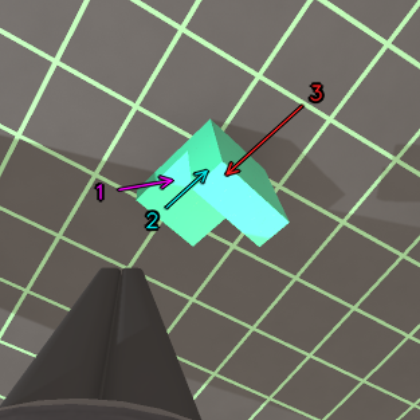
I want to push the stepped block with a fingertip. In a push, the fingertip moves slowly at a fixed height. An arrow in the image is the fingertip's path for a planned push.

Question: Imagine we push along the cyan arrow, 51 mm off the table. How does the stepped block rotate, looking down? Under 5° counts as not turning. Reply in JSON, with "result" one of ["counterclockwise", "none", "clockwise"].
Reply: {"result": "clockwise"}
